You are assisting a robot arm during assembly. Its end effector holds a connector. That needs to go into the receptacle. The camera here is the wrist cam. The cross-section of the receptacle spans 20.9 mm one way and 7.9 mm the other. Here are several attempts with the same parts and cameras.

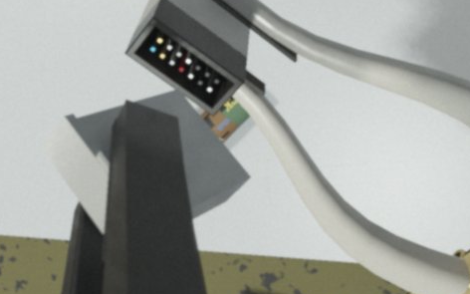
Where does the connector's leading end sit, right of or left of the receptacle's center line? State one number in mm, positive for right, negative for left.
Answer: 6.7
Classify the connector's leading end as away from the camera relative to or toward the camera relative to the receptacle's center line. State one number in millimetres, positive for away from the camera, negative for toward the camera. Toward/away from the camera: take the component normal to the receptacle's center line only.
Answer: 1.0
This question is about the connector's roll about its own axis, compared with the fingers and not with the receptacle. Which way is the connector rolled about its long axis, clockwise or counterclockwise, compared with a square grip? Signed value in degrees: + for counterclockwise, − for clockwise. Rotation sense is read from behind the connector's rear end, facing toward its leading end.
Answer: -11.7
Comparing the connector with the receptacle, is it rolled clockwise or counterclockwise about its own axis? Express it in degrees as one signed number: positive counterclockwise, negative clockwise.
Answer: 0.4
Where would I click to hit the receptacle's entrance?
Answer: (184, 68)
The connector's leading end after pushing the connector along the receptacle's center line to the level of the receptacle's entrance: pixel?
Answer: (214, 79)
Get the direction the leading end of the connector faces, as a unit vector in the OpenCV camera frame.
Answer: [0.63, -0.21, 0.75]

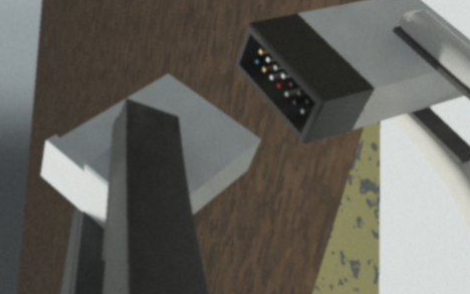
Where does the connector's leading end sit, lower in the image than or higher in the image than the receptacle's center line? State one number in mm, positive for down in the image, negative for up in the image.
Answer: 3.8
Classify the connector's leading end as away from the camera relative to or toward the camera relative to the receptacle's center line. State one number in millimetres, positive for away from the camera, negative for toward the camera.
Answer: -3.2
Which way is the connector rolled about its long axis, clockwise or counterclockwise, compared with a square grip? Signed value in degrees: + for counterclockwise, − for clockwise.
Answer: 2.9
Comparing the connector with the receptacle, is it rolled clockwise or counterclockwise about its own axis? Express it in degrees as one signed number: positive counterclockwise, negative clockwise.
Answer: 0.0
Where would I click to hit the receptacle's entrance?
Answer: (274, 82)
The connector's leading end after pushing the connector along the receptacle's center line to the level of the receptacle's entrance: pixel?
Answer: (290, 99)
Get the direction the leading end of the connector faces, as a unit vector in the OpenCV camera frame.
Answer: [0.66, -0.42, 0.62]

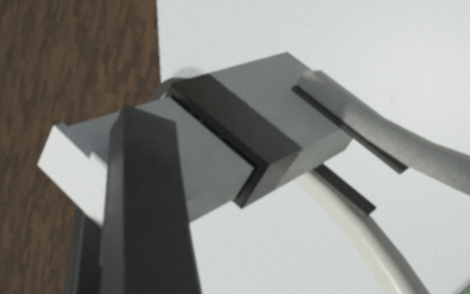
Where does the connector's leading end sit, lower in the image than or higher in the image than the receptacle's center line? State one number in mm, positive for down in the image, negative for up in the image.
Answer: 0.0
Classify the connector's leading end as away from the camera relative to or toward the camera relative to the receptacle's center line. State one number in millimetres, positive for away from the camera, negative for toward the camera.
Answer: 0.0
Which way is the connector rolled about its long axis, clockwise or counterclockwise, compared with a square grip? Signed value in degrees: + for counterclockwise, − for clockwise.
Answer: 0.0
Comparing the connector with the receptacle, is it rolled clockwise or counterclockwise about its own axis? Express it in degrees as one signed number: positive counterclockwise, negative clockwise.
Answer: 0.0
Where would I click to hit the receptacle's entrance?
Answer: (204, 145)
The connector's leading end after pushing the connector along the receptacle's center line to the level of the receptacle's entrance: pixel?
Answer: (204, 145)
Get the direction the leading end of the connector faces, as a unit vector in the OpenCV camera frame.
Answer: [0.63, -0.21, 0.75]

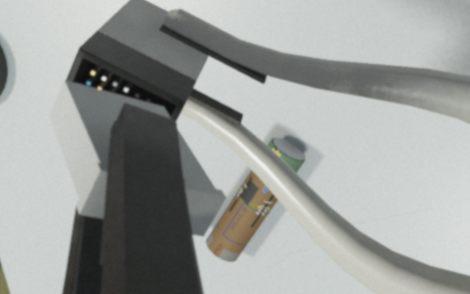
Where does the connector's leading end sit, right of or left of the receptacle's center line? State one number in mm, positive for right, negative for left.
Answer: 0.3
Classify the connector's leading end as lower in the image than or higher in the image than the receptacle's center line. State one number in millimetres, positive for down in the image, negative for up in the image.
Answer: -1.9
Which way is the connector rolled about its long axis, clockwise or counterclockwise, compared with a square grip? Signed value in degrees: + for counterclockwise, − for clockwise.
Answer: -4.2
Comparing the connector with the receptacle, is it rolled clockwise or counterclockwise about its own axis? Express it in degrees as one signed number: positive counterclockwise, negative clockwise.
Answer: -1.3
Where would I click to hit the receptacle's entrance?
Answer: (121, 97)
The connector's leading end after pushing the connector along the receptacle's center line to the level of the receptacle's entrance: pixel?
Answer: (123, 88)
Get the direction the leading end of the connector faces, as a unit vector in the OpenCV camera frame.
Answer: [-0.28, -0.51, 0.81]

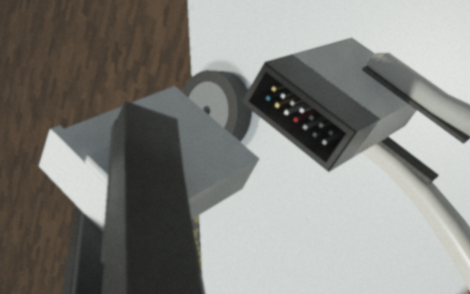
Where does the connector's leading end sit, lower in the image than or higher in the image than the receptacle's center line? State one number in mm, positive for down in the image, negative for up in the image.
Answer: -2.8
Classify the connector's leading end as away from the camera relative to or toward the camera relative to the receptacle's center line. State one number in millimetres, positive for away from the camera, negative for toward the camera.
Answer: 1.6
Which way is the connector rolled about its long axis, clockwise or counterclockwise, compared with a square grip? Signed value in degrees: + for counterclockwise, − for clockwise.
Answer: -0.1
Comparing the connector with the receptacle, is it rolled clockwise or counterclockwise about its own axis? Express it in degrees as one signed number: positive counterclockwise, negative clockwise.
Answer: 0.0
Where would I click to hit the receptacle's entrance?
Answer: (295, 116)
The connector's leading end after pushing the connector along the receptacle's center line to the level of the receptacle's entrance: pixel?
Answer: (283, 106)
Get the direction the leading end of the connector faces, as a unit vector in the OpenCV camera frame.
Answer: [0.68, -0.29, 0.67]

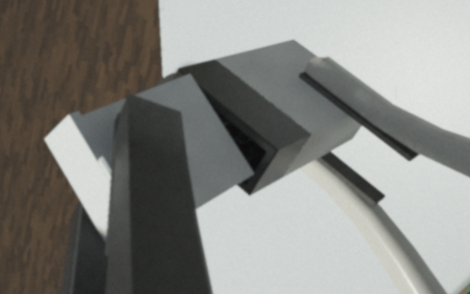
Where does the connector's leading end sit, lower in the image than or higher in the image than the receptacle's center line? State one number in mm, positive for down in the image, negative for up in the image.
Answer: 0.0
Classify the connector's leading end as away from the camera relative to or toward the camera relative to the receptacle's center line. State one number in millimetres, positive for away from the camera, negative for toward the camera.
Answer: -0.1
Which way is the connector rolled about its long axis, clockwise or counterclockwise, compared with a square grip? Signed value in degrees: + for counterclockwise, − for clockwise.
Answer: -21.9
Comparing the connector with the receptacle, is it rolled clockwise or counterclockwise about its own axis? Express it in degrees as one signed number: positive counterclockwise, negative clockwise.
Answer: -21.9
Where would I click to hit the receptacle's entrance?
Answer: (212, 131)
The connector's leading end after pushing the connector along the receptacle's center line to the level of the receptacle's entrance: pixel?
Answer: (212, 131)
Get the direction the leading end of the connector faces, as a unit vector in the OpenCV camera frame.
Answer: [0.67, -0.29, 0.69]

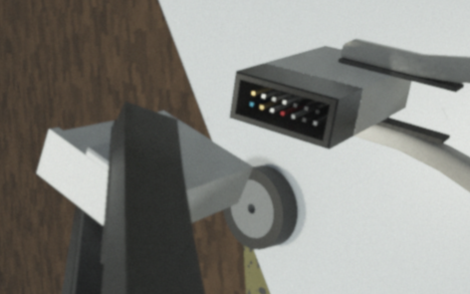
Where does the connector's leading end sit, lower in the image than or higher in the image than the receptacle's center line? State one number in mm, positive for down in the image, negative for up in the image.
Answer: 2.4
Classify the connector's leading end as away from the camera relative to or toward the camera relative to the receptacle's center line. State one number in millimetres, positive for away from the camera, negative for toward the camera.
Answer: 1.6
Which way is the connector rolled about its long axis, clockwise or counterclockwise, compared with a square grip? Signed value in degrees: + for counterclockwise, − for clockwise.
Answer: 10.0
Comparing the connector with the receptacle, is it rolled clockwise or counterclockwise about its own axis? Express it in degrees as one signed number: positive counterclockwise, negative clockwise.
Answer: -12.2
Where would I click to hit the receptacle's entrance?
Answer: (280, 109)
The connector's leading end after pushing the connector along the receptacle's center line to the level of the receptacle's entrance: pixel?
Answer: (278, 122)
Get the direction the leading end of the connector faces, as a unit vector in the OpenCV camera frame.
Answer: [0.63, -0.14, 0.76]

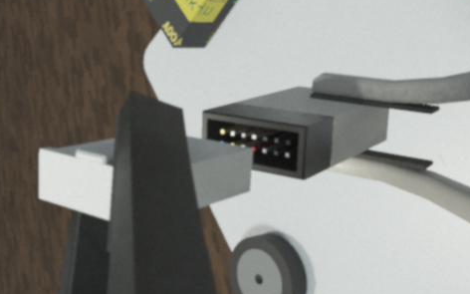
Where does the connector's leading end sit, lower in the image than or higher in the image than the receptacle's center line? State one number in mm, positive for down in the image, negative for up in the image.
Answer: -0.3
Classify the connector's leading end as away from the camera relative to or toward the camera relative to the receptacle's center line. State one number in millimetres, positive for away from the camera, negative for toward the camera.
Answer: -1.8
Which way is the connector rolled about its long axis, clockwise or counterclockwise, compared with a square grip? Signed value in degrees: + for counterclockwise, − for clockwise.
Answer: 30.7
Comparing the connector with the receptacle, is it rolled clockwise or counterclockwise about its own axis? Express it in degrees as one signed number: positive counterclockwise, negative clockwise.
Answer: 0.1
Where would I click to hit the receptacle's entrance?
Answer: (250, 144)
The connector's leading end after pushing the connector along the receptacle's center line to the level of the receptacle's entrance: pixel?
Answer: (257, 140)
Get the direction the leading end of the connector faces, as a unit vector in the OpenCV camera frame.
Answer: [0.66, -0.11, 0.74]
